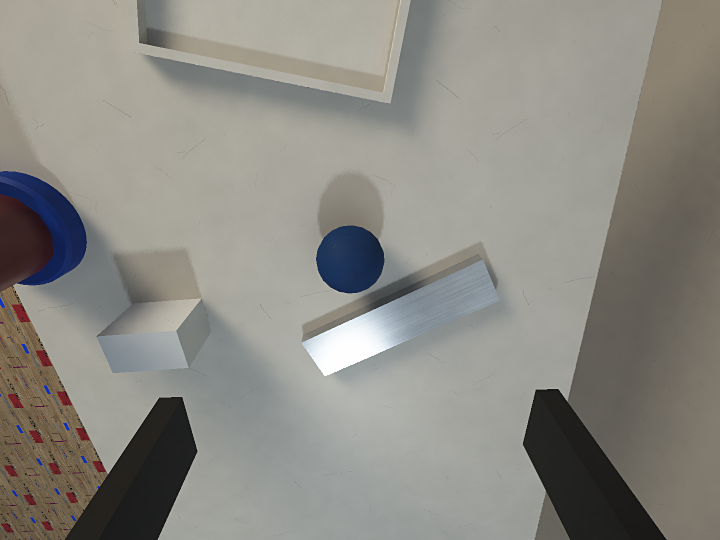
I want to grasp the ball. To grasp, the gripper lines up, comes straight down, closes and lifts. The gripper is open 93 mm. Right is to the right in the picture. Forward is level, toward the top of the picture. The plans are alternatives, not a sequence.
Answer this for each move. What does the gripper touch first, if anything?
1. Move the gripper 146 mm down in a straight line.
Nothing
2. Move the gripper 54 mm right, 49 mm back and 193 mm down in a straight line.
The ball
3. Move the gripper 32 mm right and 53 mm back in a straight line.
Nothing
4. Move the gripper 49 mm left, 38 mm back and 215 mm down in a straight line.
The ball
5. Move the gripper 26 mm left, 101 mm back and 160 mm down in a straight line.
Nothing
